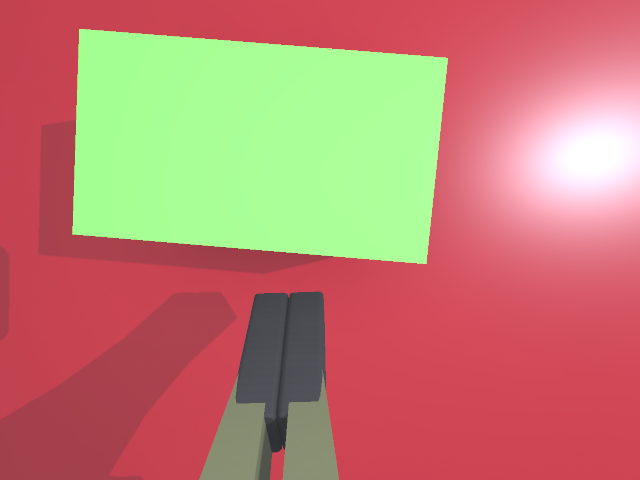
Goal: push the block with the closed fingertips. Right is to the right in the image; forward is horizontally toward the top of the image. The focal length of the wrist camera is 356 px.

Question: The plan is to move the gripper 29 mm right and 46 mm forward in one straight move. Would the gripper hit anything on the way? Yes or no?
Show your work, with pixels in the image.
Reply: Path of the gripper's tip: (290, 310) to (404, 133)
Height above the table: 41 mm to 41 mm
After 12 mm, a finger hits the block at (343, 252).
Answer: Yes
